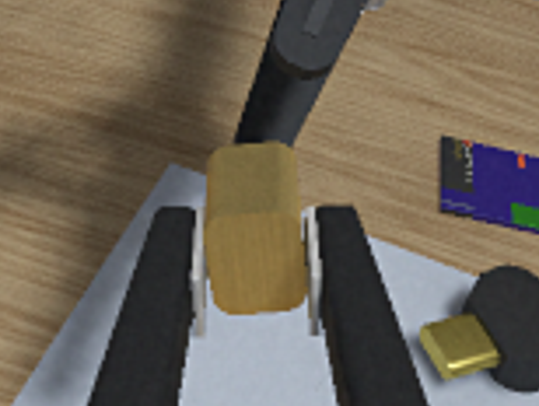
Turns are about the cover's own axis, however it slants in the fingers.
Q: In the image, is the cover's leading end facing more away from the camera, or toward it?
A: away

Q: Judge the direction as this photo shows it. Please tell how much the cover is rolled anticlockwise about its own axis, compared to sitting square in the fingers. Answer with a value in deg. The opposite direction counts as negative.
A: 5
